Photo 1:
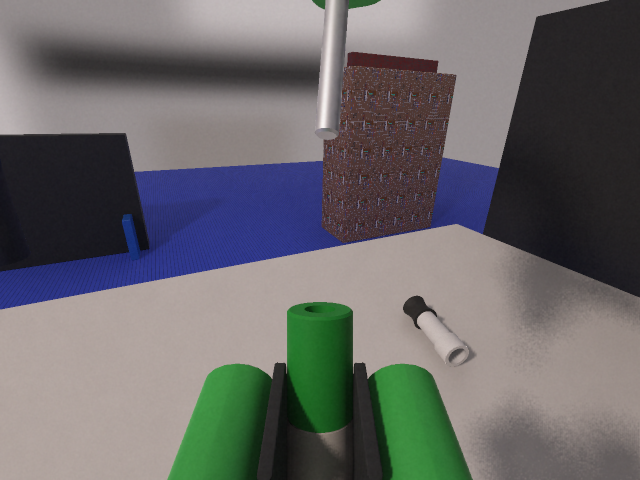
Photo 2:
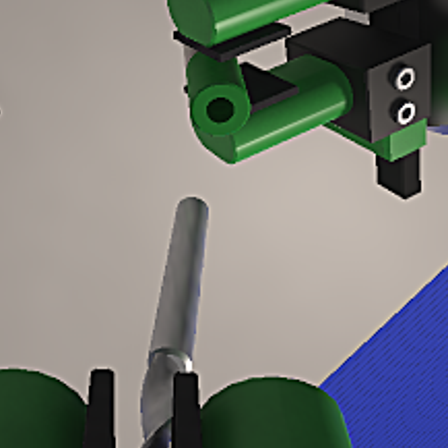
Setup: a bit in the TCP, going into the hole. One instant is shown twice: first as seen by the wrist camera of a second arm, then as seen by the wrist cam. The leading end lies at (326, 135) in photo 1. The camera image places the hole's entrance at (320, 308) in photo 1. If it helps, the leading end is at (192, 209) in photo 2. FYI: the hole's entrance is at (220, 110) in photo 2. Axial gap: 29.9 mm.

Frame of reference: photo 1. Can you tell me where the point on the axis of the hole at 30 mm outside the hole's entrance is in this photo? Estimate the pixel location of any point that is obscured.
(320, 123)
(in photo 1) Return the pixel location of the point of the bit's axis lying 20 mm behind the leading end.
(334, 32)
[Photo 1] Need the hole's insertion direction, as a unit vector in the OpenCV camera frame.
[0.00, 1.00, 0.02]
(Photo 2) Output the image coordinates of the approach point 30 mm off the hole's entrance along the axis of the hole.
(239, 209)
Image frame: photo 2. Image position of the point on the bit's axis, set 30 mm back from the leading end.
(167, 377)
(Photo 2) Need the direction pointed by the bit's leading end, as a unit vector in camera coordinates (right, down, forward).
[0.17, -0.43, 0.89]
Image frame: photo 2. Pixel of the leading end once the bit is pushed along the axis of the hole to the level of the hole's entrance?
(184, 110)
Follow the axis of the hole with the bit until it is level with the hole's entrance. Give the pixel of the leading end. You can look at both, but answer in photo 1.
(326, 300)
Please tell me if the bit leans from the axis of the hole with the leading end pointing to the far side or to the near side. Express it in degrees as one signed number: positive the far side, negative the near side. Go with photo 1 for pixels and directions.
-7
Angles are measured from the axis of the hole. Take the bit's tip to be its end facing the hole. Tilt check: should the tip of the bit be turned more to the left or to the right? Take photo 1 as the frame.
right
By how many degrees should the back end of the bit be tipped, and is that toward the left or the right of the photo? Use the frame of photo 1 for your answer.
4°, toward the left.
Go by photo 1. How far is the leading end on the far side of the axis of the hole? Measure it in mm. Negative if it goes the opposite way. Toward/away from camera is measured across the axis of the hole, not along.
6.2
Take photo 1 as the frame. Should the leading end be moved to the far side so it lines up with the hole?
no
